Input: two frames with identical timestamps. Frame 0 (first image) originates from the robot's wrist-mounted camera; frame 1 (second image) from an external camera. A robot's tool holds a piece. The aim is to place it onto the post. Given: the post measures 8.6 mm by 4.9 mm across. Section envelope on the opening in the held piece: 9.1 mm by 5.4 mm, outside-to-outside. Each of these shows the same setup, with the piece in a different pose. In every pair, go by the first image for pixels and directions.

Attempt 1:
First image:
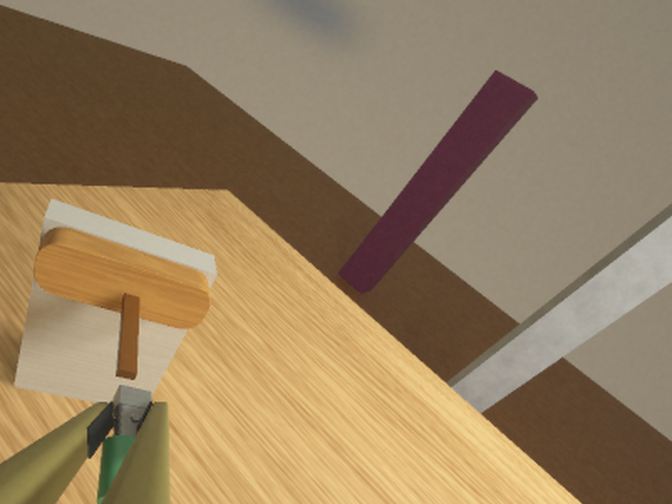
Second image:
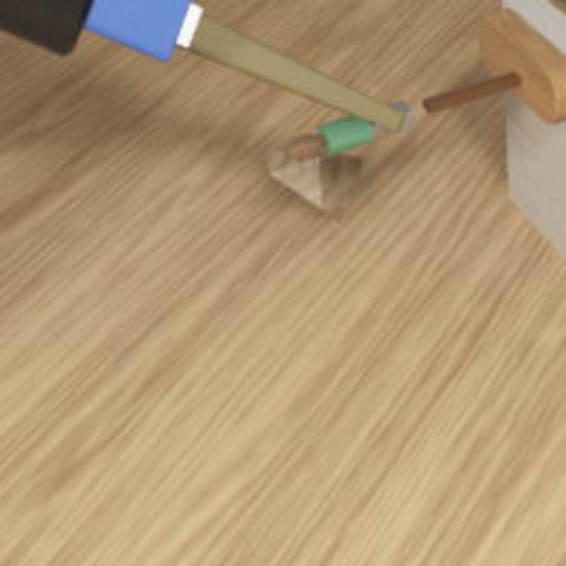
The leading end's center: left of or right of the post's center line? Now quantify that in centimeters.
Right, 0.30 cm

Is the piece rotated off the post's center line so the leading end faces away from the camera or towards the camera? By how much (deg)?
0°

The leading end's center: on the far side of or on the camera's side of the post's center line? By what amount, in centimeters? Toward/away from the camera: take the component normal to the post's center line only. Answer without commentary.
Far side, 0.04 cm

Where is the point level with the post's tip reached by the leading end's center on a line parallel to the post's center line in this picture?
(133, 375)

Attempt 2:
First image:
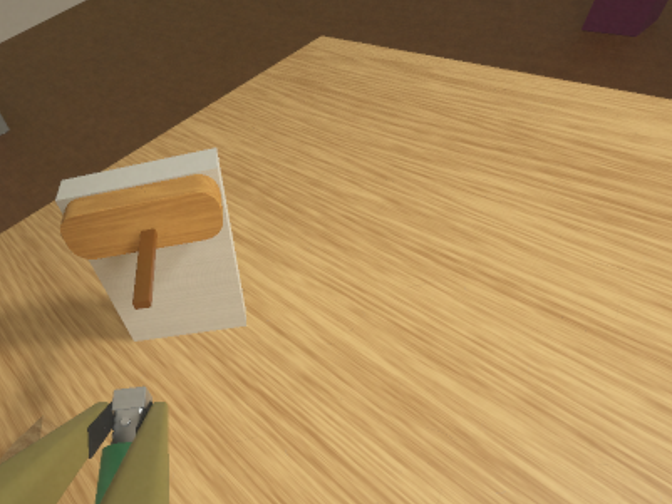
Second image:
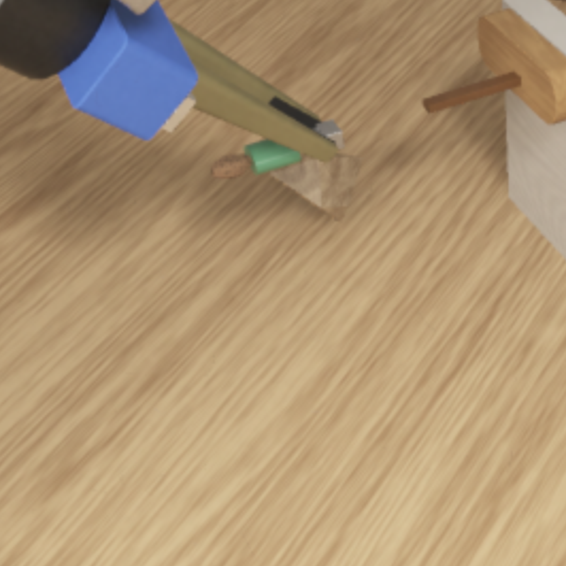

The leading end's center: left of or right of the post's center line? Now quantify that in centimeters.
Right, 0.01 cm

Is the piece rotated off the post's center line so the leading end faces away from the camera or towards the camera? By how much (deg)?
0°

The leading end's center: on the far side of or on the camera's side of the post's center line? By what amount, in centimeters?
Far side, 0.01 cm

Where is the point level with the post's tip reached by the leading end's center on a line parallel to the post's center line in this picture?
(142, 305)

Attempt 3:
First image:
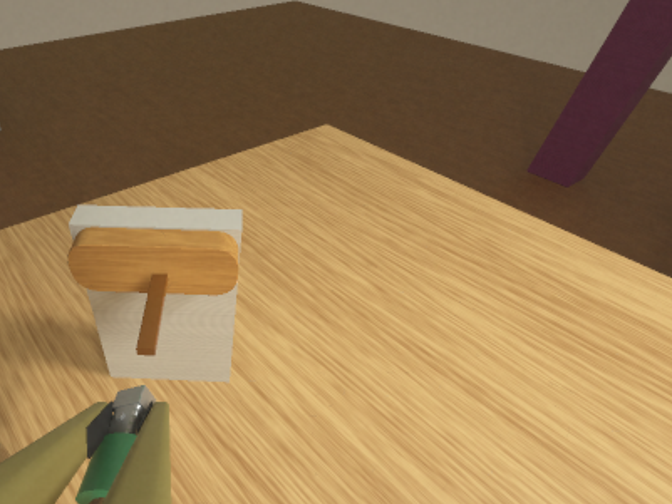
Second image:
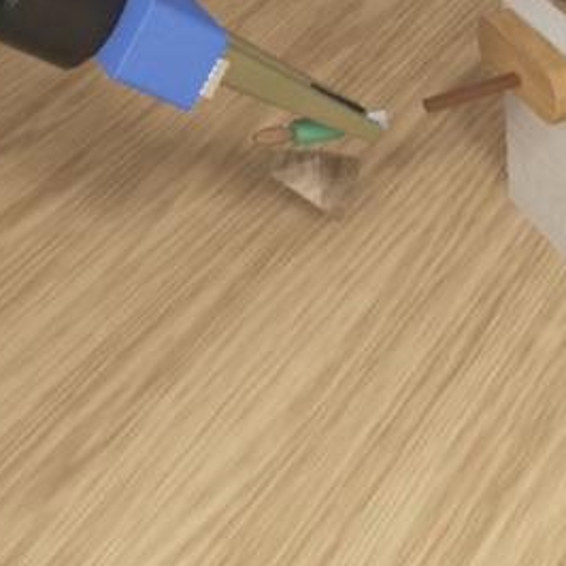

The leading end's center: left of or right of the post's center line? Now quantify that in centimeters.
Left, 0.01 cm

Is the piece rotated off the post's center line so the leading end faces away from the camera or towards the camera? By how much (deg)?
Away, 5°

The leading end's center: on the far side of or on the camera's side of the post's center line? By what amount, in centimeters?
0.00 cm

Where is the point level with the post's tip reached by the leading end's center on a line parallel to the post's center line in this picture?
(145, 352)
